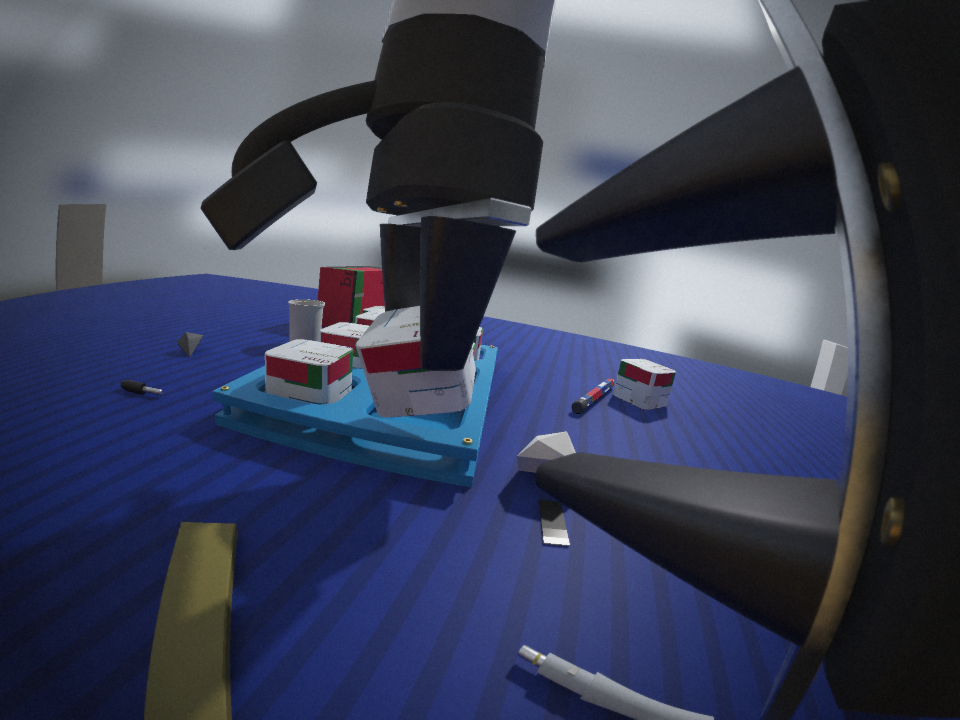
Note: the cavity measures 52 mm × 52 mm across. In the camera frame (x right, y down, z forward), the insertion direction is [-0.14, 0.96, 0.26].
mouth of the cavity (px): [419, 404]
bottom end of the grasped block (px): [428, 389]
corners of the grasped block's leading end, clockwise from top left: [397, 372], [475, 363], [468, 410], [375, 418]
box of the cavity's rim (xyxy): [360, 382, 469, 431]
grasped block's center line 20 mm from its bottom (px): [419, 352]
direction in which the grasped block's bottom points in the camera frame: [0.15, 0.88, 0.44]
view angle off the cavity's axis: 68 degrees
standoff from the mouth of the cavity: 20.4 mm
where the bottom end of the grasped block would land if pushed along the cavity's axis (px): [424, 427]
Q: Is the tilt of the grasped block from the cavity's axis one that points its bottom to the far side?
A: yes
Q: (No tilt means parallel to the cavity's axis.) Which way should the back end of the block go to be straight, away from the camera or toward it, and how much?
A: Away from the camera, 10 degrees.
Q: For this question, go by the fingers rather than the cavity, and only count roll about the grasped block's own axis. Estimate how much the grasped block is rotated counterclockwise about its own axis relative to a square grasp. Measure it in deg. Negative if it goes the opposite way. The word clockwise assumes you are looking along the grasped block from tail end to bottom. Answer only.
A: -30
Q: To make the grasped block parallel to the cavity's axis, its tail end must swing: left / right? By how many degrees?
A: right, 18 degrees
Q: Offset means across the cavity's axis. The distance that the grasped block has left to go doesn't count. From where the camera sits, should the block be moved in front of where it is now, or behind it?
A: behind
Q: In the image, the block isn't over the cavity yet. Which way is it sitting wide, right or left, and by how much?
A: Right, 4.2 mm
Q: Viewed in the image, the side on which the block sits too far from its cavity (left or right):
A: Right
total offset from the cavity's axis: 30.1 mm
